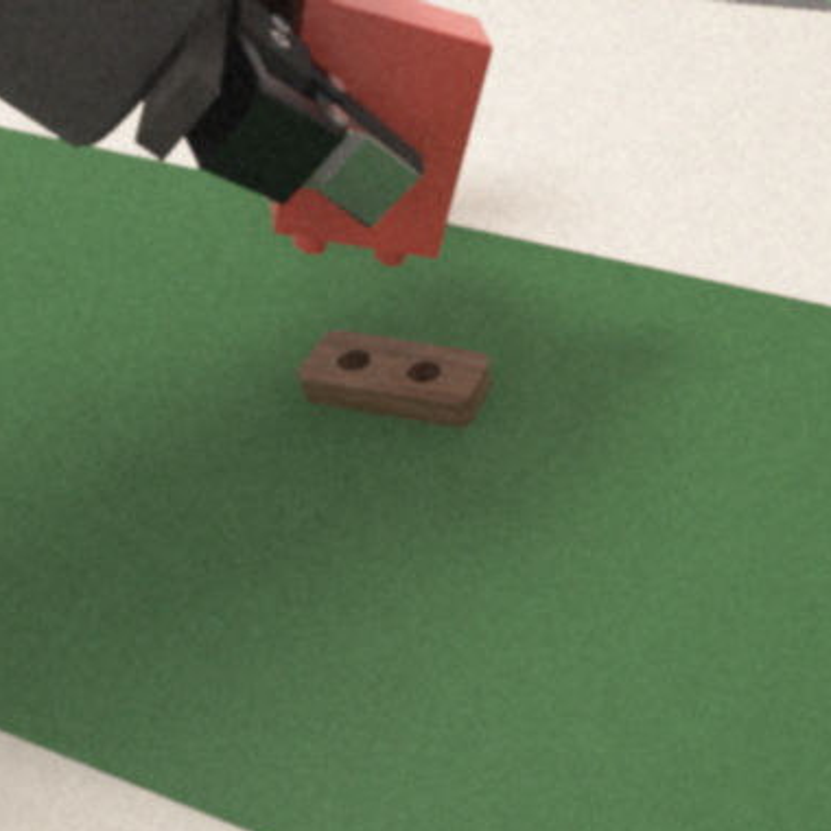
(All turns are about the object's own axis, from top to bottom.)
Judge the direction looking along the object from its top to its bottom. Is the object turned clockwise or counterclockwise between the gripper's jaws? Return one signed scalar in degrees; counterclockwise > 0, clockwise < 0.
+5
